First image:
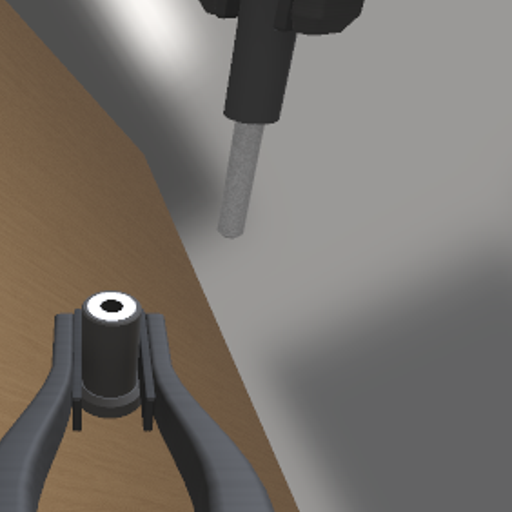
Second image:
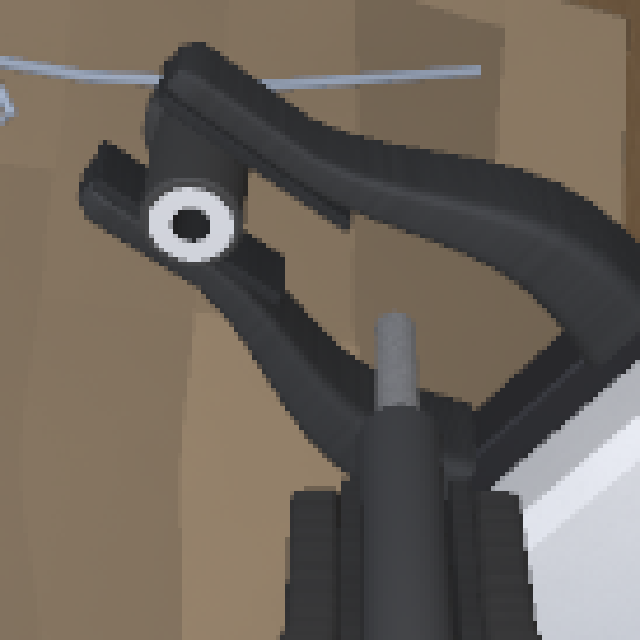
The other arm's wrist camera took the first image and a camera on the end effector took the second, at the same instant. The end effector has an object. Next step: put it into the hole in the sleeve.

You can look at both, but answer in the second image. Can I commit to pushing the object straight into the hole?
Not yet. Shift the object 22.0 mm left and 5.4 mm away from the camera. Then slide it straight in.
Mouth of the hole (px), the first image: (111, 306)
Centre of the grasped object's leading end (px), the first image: (229, 234)
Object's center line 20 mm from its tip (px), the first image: (253, 100)
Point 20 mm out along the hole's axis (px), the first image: (114, 213)
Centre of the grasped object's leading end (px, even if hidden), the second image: (394, 325)
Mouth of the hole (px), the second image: (191, 224)
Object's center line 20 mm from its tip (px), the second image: (399, 451)
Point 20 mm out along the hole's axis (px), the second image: (175, 330)
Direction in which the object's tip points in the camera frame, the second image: [0.01, -0.67, 0.74]
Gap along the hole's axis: 24.2 mm
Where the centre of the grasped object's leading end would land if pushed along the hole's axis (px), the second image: (391, 196)
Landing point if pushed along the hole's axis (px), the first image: (210, 355)
